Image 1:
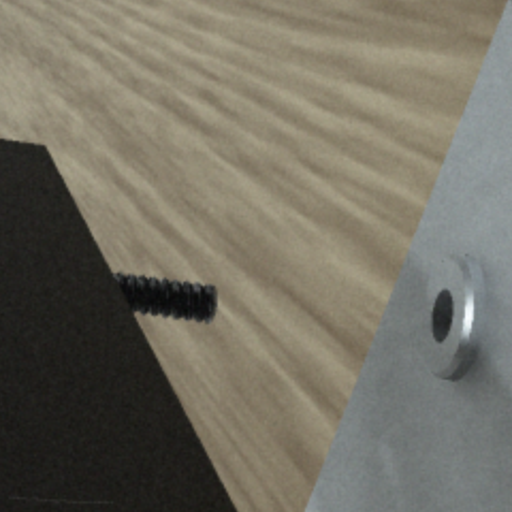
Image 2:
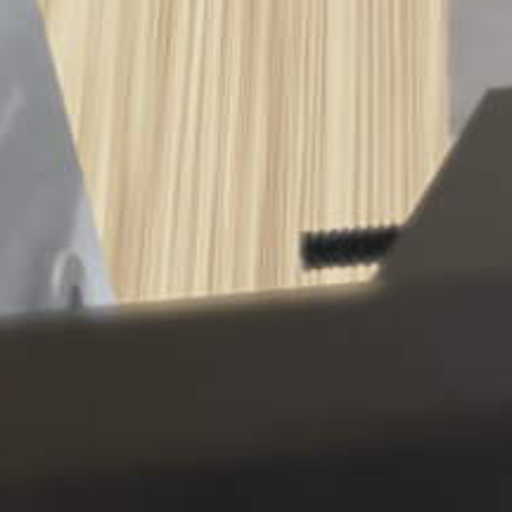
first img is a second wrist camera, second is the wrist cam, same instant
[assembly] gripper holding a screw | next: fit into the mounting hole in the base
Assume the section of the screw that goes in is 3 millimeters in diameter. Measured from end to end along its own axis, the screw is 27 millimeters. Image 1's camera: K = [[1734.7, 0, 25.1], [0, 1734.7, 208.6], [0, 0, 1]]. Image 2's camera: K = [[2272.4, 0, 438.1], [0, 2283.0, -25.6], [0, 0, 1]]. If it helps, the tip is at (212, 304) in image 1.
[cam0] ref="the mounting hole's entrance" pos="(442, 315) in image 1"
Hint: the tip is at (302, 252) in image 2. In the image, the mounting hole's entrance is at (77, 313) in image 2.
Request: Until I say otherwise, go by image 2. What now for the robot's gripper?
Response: Move the screw 2.7 mm toward the bottom of the picture. Then guide it straight in.
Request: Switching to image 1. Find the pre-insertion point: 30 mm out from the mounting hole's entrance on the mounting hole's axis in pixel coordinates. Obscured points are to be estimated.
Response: (35, 261)
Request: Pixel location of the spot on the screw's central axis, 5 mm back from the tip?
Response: (145, 295)
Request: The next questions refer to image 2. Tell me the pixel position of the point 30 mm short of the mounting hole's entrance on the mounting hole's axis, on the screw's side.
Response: (503, 273)
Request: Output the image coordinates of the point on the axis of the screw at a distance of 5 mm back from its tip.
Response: (373, 245)
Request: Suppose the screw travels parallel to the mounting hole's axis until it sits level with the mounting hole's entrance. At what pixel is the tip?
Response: (72, 274)
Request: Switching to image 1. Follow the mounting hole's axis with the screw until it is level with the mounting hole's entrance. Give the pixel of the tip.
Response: (427, 333)
